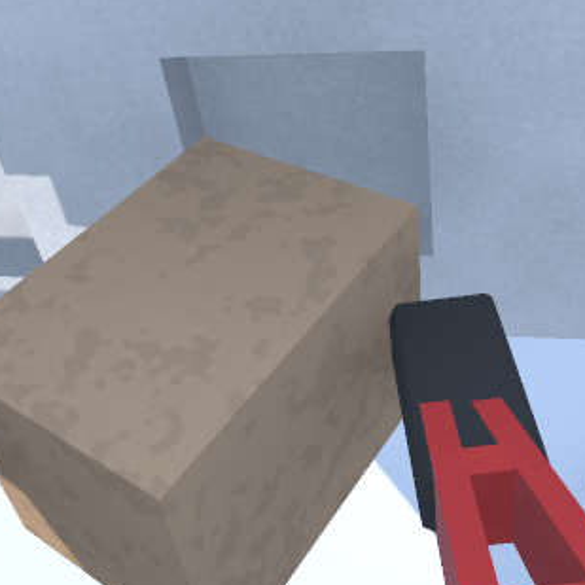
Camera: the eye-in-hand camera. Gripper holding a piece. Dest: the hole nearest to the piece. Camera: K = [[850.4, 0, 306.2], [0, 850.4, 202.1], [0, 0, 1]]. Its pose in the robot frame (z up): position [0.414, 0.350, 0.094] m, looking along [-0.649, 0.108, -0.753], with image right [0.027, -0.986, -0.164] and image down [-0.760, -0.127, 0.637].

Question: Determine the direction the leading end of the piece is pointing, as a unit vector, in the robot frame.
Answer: [0.04, -0.42, -0.90]
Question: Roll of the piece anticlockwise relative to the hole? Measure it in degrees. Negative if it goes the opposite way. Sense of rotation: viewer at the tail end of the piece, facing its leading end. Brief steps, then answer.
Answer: Across its leading end, its midline runs from [223, 228] to [421, 305]
Matched to the hole, that would run from [224, 230] to [420, 304]
So it's rolled about 1° clockwise
Answer: -1
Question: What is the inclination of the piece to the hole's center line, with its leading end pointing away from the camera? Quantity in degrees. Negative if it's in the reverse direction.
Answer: -7
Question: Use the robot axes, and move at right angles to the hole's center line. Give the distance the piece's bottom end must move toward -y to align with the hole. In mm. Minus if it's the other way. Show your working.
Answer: Move to the right ≈ -4.0 mm, along [-0.15, -0.99, 0.00]
Move further from the camera ≈ -2.1 mm, along [-0.99, 0.15, 0.00]
y: -4.0 × -0.99 + -2.1 × 0.15 = 3.6 mm
Answer: -3.6
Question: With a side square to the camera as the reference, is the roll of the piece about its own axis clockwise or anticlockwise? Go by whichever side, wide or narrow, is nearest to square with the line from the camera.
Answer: Anticlockwise
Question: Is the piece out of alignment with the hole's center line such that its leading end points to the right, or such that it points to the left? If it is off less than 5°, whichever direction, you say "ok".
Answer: Right
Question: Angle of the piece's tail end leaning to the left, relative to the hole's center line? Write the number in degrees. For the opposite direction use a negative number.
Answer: 24
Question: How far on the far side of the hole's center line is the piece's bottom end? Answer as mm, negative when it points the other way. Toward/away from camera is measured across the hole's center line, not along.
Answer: 2.1
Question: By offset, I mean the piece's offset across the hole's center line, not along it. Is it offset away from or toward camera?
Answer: Away
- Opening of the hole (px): [304, 162]
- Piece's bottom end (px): [315, 264]
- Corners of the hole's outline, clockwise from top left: [158, 57], [424, 50], [433, 256], [210, 251]
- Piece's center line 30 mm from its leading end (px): [118, 474]
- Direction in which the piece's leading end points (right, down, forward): [0.57, -0.55, 0.61]
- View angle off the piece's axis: 55°
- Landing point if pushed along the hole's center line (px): [333, 184]
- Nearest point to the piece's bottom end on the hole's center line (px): [282, 241]
